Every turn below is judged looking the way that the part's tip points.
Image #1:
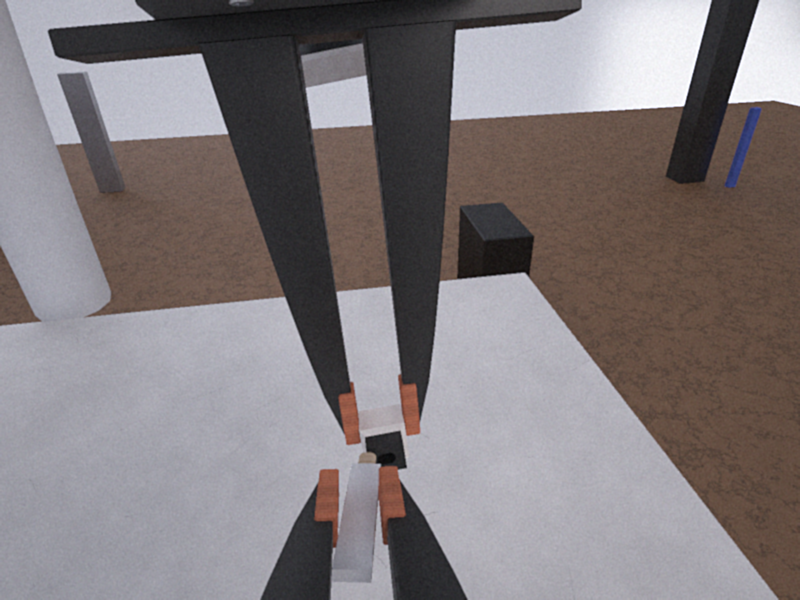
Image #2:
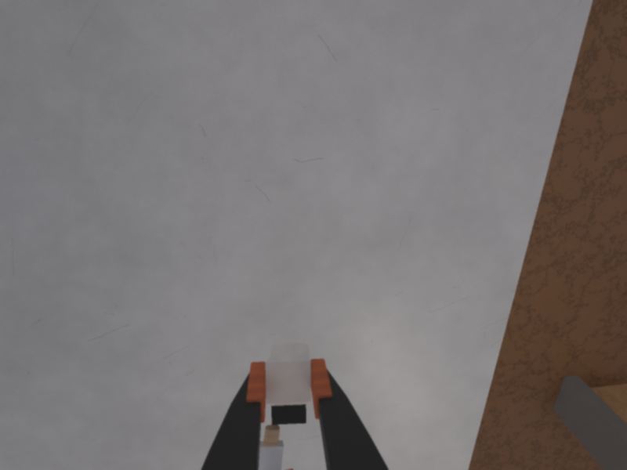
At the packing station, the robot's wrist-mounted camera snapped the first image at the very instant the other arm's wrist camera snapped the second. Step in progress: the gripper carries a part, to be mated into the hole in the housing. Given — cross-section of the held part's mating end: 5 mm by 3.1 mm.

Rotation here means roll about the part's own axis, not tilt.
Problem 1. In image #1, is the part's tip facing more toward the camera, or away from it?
away
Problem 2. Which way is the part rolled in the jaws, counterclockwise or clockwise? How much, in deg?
0°
